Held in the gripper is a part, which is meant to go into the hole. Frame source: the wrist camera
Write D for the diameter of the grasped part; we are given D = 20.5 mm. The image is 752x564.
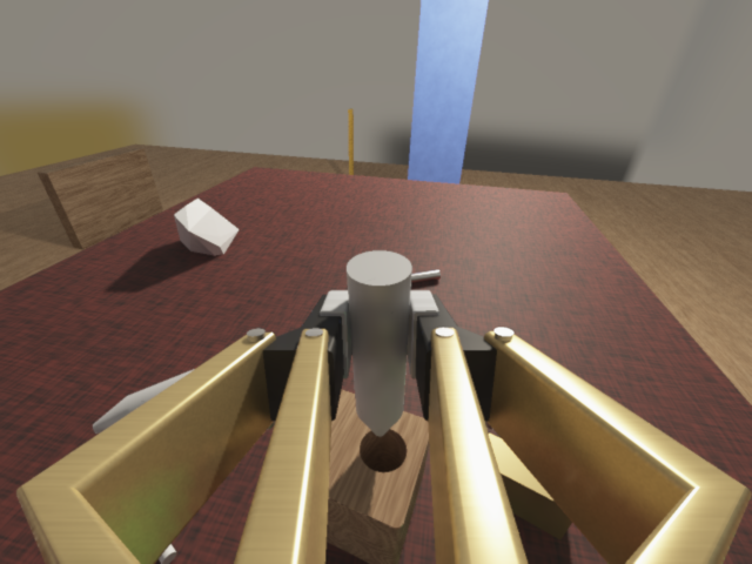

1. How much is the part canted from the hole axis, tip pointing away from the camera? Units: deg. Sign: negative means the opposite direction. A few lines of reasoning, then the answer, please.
If it were straight, the part would be seen about 35° from end-on
It's seen about 32° from end-on
Its top leans 35 - 32 = 3° closer to the camera, so its tip points farther from the camera
=> 3
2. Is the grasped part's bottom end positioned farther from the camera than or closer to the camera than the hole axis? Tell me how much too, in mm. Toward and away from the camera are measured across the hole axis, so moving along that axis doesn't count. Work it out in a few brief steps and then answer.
Tip at (379, 431), hole at (383, 448)
Gap along the axis ≈ 2.9 mm
Pushed straight in, it lands at (379, 435)
Its miss has a component of 13.5 px farther from the camera
Scale that way ≈ 2.02 px/mm
Offset = 13.5 / 2.02 = 6.7 mm
=> Farther, 6.7 mm
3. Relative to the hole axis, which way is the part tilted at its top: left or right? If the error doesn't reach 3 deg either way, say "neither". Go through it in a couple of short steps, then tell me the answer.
Tip at (379, 431)
50 mm back along its center line: (379, 354)
If it were straight, that would be at (384, 350)
The difference has a component of 4.5 px left
At about 2.63 px/mm, that's 4.5 / 2.63 = 1.7 mm
Its top leans asin(1.7 / 50) = 2° that way, so its tip points right
=> neither
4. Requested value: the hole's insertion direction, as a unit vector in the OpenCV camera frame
[-0.03, 0.85, 0.53]
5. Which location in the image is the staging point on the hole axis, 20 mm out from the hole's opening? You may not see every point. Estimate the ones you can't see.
(385, 420)
